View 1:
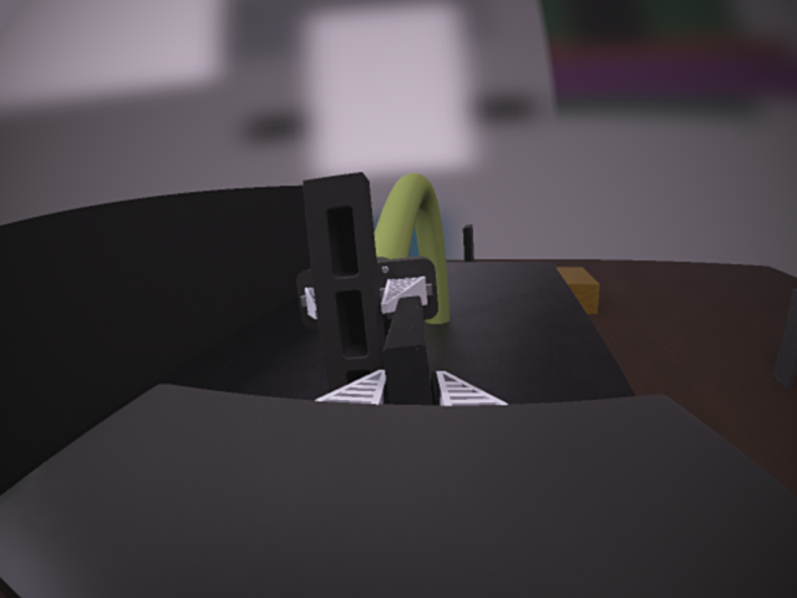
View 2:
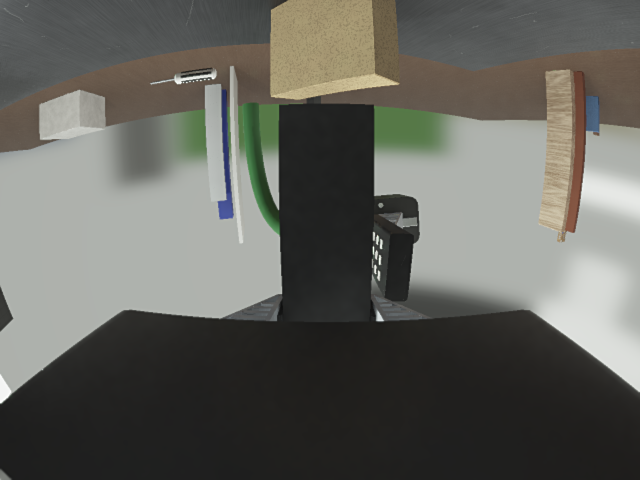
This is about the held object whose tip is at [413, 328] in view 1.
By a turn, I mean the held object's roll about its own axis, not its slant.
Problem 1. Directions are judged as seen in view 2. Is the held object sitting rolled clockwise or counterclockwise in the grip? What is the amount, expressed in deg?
Clockwise, 8°
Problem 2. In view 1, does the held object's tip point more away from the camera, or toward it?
Away
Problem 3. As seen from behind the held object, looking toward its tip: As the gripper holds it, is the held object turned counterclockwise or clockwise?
Counterclockwise
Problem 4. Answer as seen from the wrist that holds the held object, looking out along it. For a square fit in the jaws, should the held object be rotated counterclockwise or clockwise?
Clockwise
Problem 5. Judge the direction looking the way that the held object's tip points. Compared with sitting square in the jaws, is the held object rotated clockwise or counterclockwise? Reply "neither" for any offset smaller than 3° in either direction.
Counterclockwise
